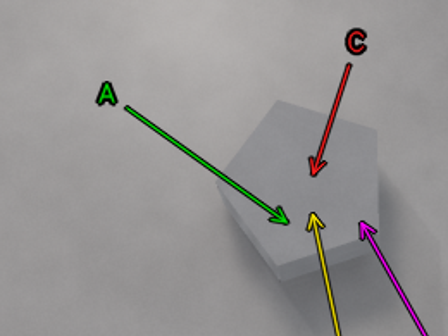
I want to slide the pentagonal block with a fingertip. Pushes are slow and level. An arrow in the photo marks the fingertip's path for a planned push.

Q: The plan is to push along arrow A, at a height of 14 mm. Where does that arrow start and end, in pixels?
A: From (126, 108) to (286, 221)

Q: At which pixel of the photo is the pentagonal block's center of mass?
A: (305, 193)

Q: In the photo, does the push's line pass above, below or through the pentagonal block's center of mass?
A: Below it

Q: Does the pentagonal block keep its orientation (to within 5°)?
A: No
